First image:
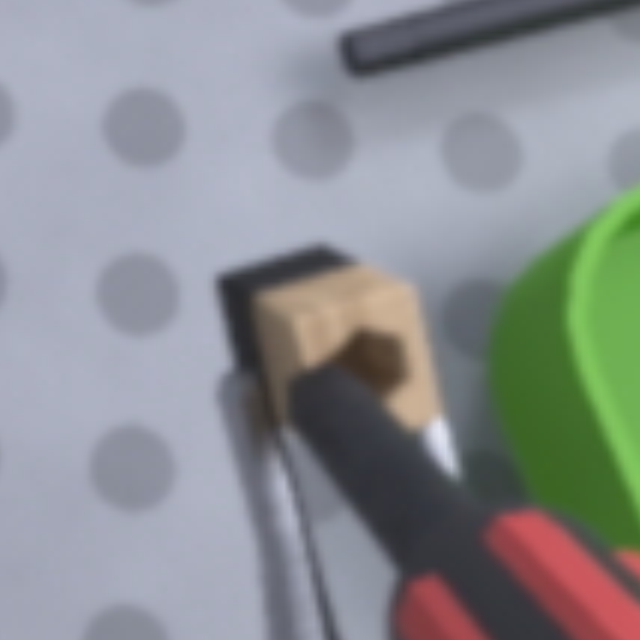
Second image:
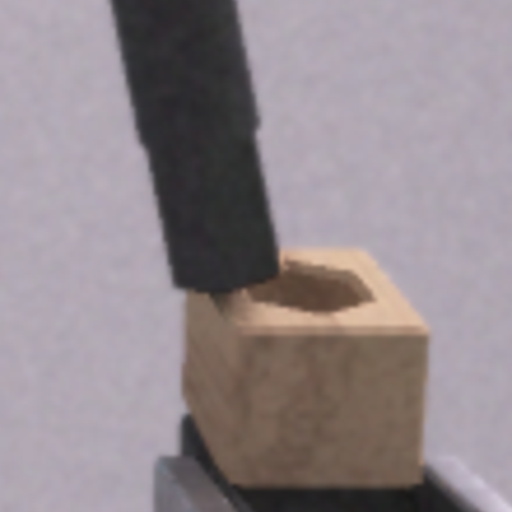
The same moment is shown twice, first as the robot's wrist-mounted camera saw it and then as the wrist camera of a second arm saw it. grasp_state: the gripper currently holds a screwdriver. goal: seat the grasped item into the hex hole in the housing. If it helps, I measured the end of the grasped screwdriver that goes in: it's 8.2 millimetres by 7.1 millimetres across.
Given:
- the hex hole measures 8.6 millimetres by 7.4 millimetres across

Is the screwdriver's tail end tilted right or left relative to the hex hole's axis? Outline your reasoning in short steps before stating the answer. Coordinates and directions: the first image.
Tip at (323, 399)
50 mm back along its center line: (424, 520)
If it were straight, that would be at (567, 557)
The difference has a component of 136.7 px left
At about 11.99 px/mm, that's 136.7 / 11.99 = 11.4 mm
Its tail end leans asin(11.4 / 50) = 13° that way, so its tip points right
Answer: Left
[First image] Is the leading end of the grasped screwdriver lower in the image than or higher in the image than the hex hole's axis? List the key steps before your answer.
Tip at (323, 399), hex hole at (368, 372)
Gap along the axis ≈ 1.0 mm
Pushed straight in, it lands at (319, 397)
Its miss has a component of 22.1 px down in the image
Scale that way ≈ 10.11 px/mm
Offset = 22.1 / 10.11 = 2.2 mm
Answer: Lower
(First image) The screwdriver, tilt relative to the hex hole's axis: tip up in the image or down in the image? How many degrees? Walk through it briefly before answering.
Tip at (323, 399)
50 mm back along its center line: (424, 520)
If it were straight, that would be at (567, 557)
The difference has a component of 42.0 px up in the image
At about 12.51 px/mm, that's 42.0 / 12.51 = 3.4 mm
Its tail end leans asin(3.4 / 50) = 4° that way, so its tip points down in the image
Answer: 4° down
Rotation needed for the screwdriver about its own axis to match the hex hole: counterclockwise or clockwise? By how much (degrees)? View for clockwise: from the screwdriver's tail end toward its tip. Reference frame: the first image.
14° counterclockwise
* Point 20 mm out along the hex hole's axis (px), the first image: (457, 425)
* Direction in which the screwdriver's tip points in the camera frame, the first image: [0.01, -0.02, 1.00]
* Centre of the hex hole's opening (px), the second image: (303, 286)
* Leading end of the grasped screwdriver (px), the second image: (228, 277)
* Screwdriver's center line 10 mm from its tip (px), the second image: (199, 133)
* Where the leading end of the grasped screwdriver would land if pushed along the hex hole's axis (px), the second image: (227, 291)
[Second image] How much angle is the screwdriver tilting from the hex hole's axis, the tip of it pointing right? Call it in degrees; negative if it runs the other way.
13
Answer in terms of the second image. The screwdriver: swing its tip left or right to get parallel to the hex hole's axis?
Left
